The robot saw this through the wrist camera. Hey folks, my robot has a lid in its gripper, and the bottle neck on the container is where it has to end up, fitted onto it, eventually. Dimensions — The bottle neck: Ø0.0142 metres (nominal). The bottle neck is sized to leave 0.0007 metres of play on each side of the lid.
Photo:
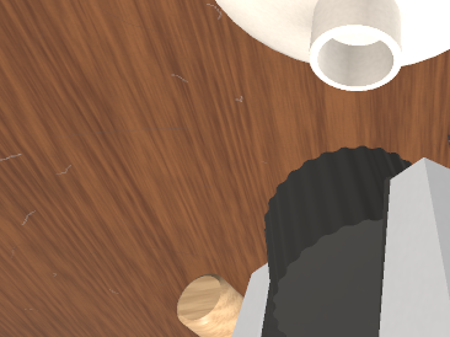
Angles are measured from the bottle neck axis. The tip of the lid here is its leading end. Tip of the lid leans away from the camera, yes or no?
Yes

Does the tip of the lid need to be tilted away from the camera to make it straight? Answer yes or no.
no

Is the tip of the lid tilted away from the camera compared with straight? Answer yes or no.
yes

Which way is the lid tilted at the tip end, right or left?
Left

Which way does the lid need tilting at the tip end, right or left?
Right

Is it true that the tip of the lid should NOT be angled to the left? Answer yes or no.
yes
